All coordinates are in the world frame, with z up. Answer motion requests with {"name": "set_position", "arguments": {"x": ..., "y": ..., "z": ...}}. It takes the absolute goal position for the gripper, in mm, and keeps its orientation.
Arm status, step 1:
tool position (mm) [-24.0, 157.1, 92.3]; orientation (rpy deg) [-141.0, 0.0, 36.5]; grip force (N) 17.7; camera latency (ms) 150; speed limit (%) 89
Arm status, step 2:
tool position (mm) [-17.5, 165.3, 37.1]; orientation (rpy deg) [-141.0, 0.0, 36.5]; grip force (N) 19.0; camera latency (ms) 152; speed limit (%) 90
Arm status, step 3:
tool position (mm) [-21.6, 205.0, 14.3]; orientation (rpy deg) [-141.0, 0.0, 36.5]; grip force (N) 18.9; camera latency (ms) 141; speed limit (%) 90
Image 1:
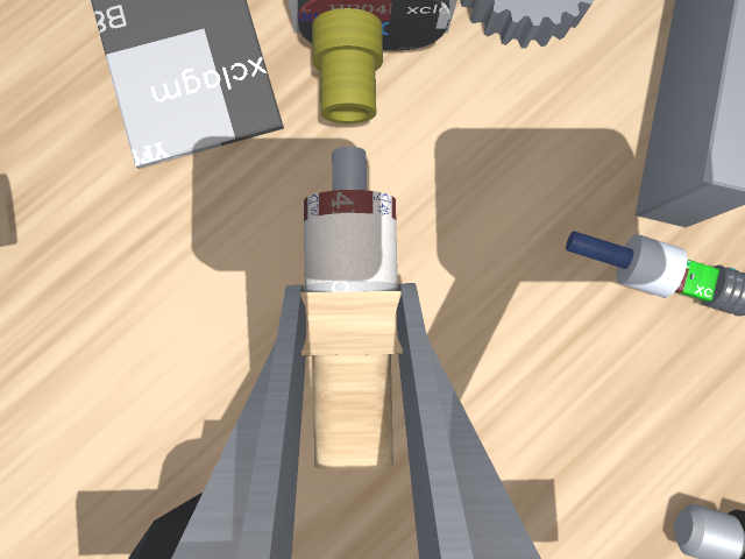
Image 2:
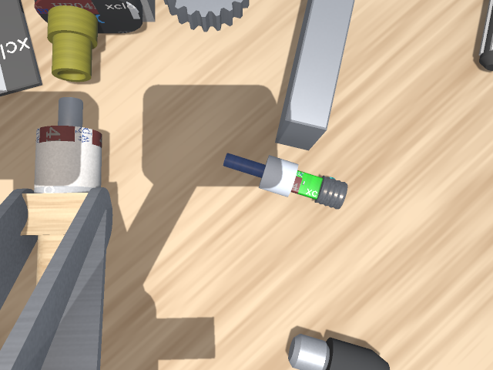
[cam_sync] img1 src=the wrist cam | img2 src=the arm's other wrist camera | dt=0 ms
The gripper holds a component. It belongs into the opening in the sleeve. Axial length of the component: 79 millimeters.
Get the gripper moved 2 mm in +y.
{"name": "set_position", "arguments": {"x": -21.6, "y": 207.0, "z": 14.3}}
